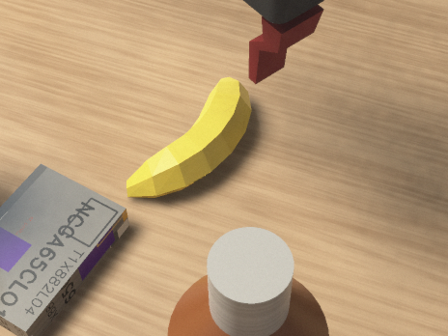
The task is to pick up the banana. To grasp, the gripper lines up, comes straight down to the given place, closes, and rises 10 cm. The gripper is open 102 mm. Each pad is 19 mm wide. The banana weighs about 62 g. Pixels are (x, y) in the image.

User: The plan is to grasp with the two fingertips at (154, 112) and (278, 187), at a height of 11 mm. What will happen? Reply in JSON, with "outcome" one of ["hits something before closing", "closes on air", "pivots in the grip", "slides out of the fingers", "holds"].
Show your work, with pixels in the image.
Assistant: Way in: clear.
The fingers overlap it by 17 mm from their tips.
Width at the pads: 34 mm
Once gripped, the pads press on it head-on.
Weight: about 62 g
Center of mass: (203, 138), 6 mm horizontally from the middle of where it's gripped
The pads can hold that.
Answer: {"outcome": "holds"}
